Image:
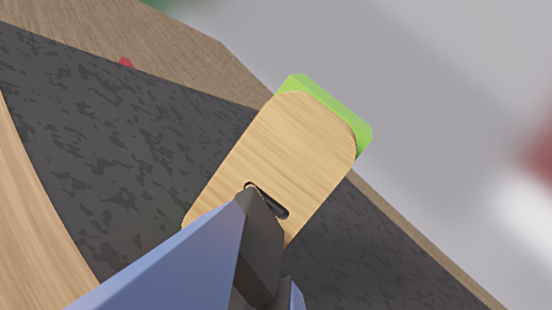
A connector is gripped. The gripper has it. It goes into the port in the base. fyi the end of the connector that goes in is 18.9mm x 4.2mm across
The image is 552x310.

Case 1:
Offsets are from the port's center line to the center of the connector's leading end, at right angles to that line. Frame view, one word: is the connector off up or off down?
down
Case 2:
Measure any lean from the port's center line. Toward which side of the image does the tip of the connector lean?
Left
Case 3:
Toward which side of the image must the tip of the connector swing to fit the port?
Right
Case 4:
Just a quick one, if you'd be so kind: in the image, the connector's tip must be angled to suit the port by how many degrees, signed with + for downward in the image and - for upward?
+6°
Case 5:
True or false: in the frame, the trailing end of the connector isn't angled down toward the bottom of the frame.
False
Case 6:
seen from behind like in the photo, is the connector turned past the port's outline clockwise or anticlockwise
clockwise
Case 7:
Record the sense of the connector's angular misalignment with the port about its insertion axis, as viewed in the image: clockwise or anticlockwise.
clockwise
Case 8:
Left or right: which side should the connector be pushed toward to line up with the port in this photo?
right
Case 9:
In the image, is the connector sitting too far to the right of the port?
No
